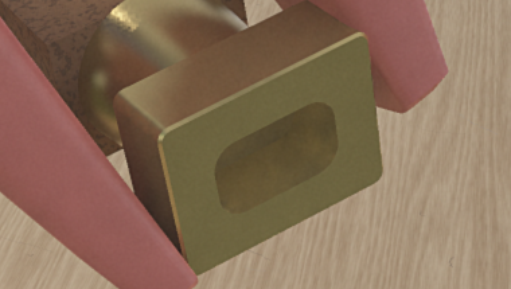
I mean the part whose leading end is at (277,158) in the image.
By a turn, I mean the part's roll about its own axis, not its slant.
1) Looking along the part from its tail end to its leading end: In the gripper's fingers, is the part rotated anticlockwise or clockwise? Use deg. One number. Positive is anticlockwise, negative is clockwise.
17
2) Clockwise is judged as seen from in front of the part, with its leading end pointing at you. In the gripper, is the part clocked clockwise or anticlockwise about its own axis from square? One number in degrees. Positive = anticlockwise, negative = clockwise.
-17
